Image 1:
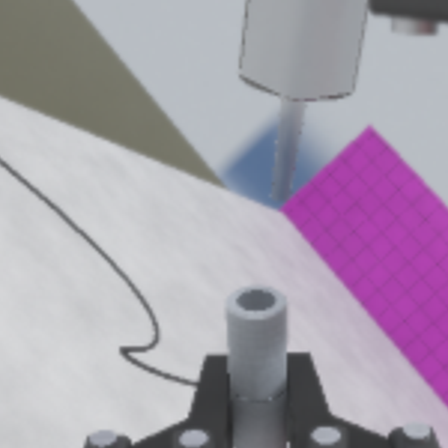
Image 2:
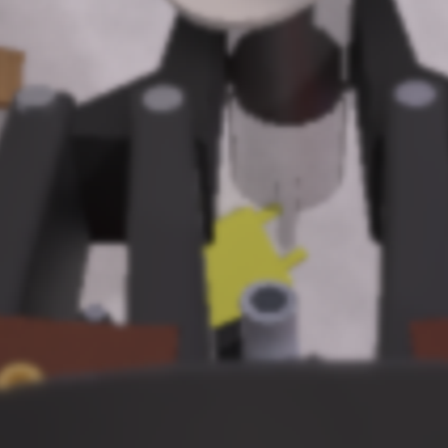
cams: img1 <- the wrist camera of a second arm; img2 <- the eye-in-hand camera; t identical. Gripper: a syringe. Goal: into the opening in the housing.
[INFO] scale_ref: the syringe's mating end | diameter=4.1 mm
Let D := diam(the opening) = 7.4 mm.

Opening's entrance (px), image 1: (256, 300)
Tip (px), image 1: (280, 197)
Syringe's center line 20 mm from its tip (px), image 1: (295, 88)
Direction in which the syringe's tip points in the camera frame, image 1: [-0.12, 0.87, 0.48]
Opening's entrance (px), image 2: (268, 299)
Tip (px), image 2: (286, 241)
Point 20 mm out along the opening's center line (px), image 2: (265, 231)
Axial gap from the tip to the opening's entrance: 20.1 mm
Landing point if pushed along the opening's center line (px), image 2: (288, 310)
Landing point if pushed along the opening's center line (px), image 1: (280, 296)
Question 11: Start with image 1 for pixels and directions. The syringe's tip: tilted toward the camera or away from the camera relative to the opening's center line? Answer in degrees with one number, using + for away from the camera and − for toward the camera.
4.1
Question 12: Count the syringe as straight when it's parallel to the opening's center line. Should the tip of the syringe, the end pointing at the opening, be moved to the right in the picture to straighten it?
Yes
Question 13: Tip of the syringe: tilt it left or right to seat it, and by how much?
Right by 7.3°
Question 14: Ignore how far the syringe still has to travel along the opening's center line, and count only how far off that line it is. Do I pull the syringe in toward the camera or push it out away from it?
Pull it in toward the camera, 1.4 mm.
